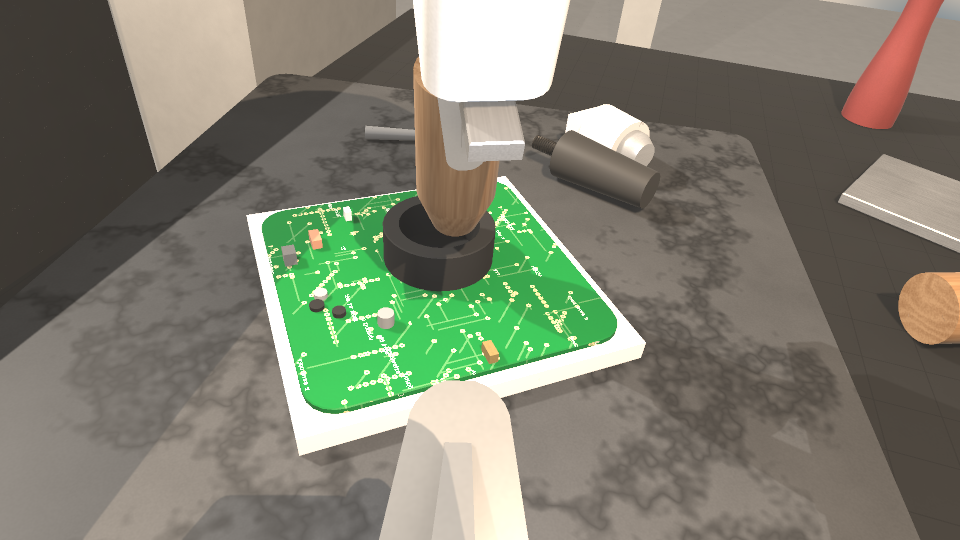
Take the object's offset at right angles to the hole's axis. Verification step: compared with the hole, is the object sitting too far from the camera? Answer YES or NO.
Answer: NO
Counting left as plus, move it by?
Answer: 5.8 mm
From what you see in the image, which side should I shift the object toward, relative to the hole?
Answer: The left
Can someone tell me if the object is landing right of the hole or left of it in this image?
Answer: It's landing right of it.
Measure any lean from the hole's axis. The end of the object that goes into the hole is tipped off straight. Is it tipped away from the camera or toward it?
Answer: away
